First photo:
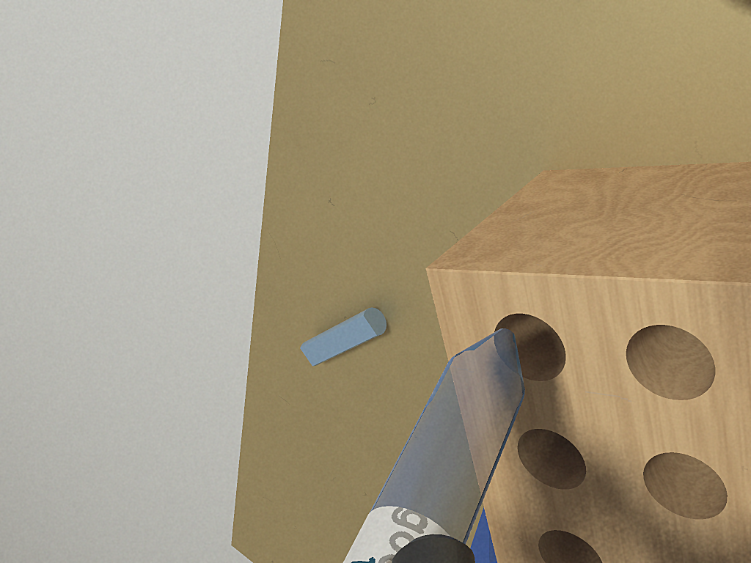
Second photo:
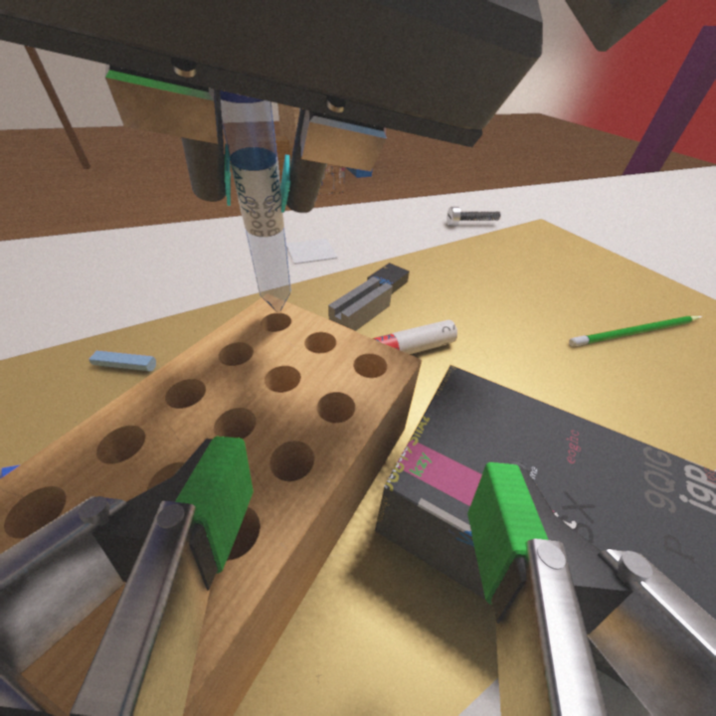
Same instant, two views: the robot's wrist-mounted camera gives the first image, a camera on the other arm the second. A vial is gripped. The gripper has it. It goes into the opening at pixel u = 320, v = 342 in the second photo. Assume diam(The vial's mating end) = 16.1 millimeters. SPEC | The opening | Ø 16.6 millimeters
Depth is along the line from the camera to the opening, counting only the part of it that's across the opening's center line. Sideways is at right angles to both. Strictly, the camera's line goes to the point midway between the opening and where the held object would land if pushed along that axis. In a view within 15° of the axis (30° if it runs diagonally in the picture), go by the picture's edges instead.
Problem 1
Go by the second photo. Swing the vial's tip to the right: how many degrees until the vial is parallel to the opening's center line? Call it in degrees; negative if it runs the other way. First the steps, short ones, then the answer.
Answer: Tip at [278, 309]
50 mm back along its center line: [265, 230]
If it were straight, that would be at [263, 217]
The difference has a component of 1.4 px to the right
At about 2.38 px/mm, that's 1.4 / 2.38 = 0.6 mm
Its back end leans asin(0.6 / 50) = 1° that way, so its tip points to the left
Answer: 1

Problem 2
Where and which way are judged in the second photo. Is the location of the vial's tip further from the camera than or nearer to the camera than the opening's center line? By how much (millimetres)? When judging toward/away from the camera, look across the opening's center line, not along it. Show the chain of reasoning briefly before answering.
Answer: The second photo: tip at [278, 309], opening at [320, 342]
The first photo: tip at [505, 335], opening at [669, 363]
Let g be the gap along the axis, d the offset away from the second photo's camera, and s the offset to the right in the second photo
s ≈ -20.0 mm
In the second photo it looks 19.0 mm out along the axis: 0.74 g + 0.67 d + 0.05 s = 19.0
In the first photo it looks -30.1 mm across the axis (right is positive): -0.95 d + 0.31 s = -30.1
Solving: g = 4.2 mm, d = 25.2 mm
Answer: Further, 25.2 mm

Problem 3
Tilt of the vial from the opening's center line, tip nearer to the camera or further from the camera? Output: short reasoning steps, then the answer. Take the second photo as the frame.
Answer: If it were straight, the vial would be seen about 54° from end-on
It's seen about 42° from end-on
Its back end leans 54 - 42 = 12° nearer to the camera, so its tip points further from the camera
Answer: Further

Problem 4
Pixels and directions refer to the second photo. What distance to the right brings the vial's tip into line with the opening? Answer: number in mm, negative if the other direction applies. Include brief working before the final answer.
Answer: Tip at [278, 309], opening at [320, 342]
Gap along the axis ≈ 4.3 mm
Pushed straight in, it lands at [279, 315]
Its miss has a component of 38.1 px to the left
Scale that way ≈ 1.9 px/mm
Offset = 38.1 / 1.9 = 20.1 mm
Answer: 20.1

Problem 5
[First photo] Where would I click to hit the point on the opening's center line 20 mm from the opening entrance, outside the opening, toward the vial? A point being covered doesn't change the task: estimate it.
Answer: [633, 423]

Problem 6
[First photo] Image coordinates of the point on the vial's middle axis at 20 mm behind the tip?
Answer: [475, 401]

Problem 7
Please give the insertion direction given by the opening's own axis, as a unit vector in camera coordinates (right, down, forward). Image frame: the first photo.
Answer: [0.57, -0.45, 0.69]

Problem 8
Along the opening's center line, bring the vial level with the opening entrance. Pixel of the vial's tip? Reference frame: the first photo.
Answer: [514, 326]

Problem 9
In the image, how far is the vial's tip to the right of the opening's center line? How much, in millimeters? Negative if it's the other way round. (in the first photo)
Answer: -28.1
